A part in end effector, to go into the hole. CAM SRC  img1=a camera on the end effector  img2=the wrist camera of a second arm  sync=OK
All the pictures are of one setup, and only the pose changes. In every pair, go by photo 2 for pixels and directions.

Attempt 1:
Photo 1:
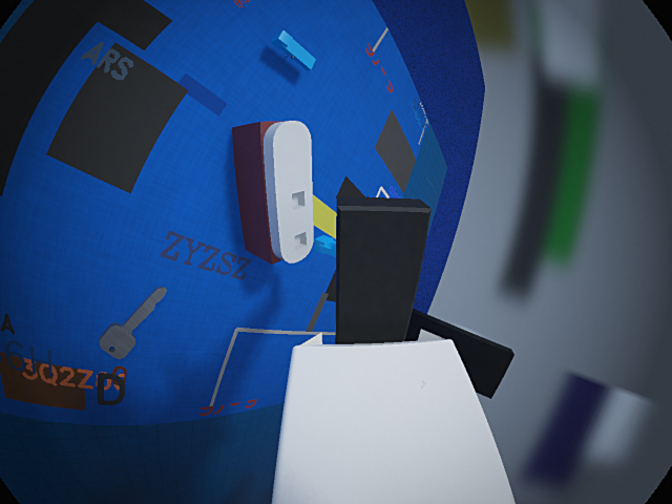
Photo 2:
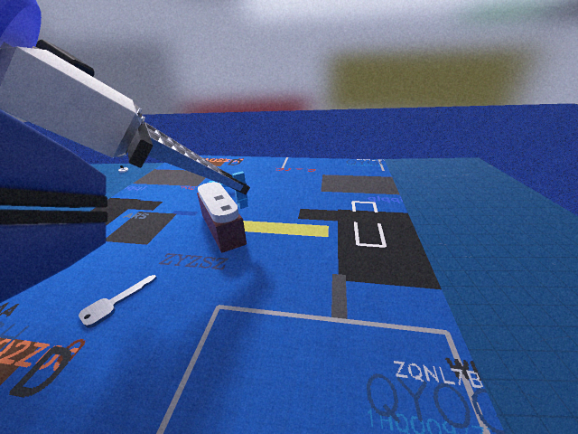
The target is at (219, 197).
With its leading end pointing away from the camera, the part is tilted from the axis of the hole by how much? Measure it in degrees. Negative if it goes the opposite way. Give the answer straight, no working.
0
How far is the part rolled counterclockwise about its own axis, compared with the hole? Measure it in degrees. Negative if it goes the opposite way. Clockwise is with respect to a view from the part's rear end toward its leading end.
1
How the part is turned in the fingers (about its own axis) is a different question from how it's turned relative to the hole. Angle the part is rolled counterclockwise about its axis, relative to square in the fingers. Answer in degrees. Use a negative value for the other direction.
1
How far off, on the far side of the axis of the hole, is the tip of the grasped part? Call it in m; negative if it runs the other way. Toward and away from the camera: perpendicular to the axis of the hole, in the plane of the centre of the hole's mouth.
-0.024
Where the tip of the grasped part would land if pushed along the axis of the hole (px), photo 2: (242, 206)

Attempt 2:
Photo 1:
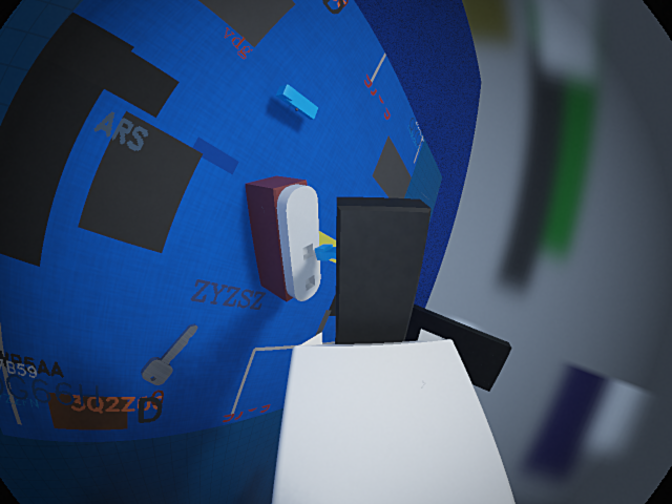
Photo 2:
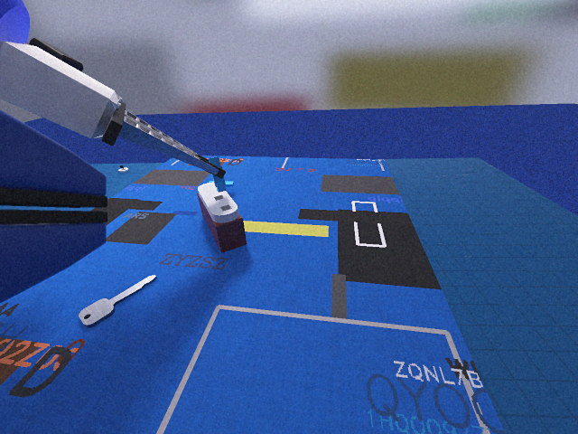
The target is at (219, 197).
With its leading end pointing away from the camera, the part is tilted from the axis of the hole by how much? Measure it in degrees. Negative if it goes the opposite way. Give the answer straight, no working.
-17
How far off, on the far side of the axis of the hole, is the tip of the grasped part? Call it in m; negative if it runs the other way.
0.001
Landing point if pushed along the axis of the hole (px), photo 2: (223, 196)

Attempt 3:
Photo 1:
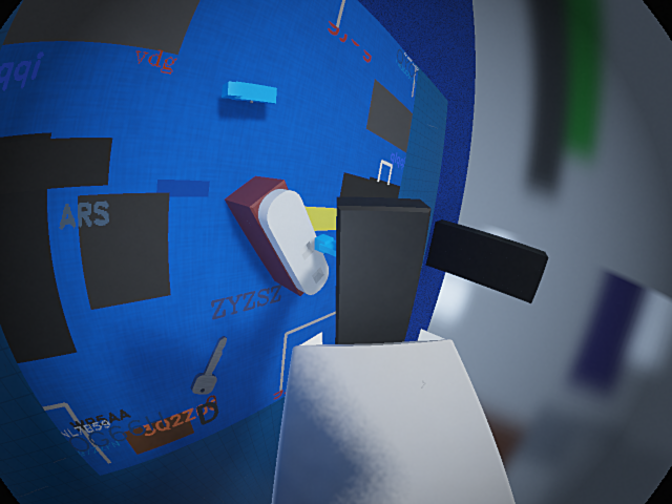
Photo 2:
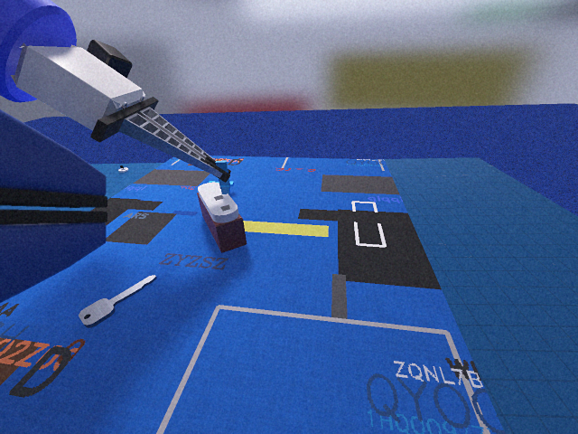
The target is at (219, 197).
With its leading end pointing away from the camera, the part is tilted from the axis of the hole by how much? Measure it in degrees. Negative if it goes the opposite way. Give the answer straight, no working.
3
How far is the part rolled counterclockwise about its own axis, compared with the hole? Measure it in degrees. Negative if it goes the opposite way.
-23
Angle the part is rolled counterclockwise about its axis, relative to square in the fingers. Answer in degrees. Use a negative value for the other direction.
0
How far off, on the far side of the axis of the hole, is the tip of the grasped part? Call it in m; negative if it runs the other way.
0.003
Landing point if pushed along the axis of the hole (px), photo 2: (226, 195)

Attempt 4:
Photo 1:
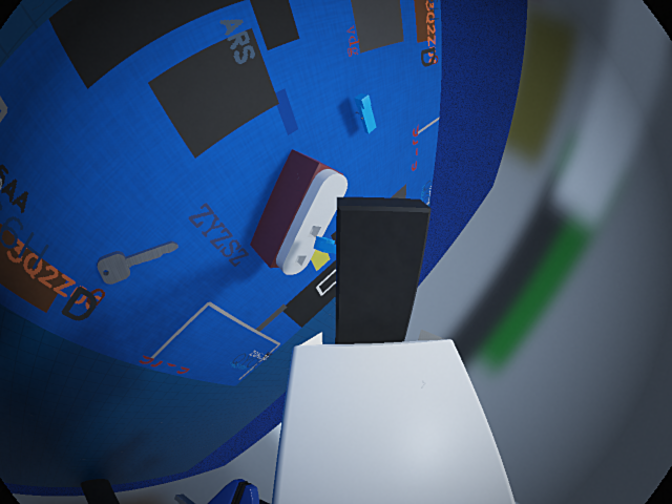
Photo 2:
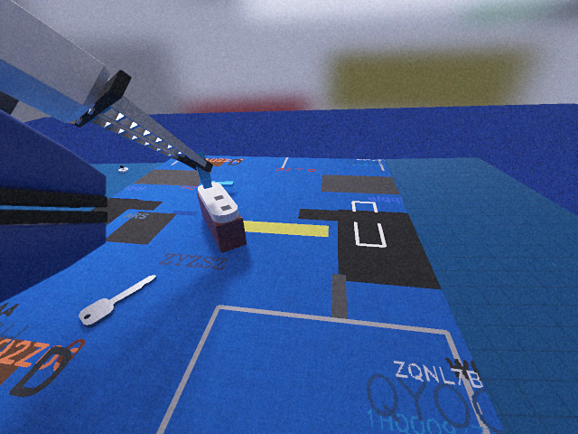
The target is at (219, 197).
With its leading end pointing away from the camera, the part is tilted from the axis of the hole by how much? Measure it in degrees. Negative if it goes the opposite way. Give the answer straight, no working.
-16
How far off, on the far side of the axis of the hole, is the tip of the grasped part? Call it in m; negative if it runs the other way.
-0.002
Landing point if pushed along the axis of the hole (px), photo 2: (210, 200)

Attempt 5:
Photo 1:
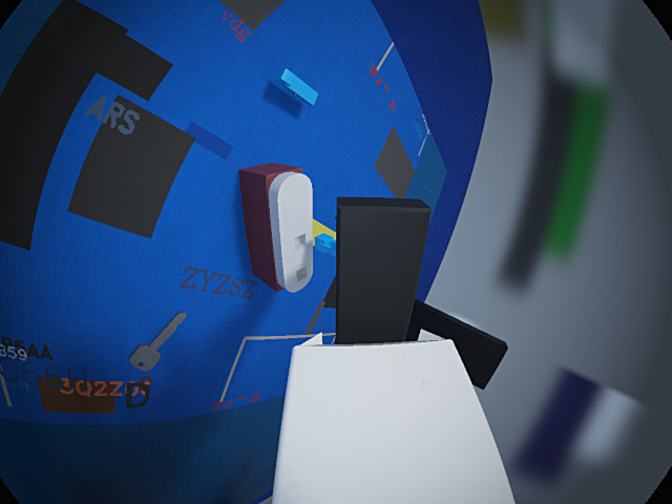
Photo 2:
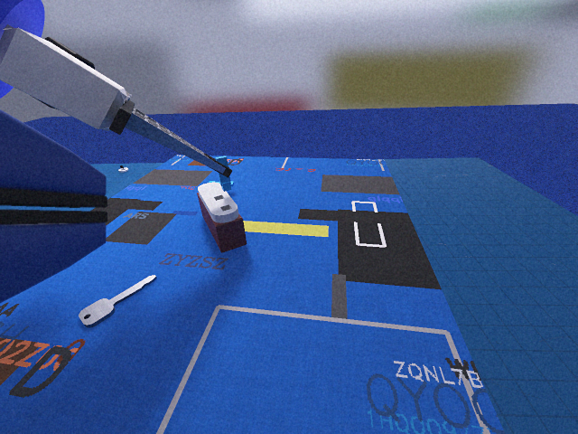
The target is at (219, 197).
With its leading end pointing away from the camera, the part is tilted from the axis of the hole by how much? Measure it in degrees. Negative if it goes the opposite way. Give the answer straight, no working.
0
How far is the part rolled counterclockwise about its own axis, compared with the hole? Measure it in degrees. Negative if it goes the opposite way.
-2
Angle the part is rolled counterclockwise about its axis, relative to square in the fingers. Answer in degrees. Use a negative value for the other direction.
0
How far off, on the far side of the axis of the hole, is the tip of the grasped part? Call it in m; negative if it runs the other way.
0.002
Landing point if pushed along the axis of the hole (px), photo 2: (227, 195)
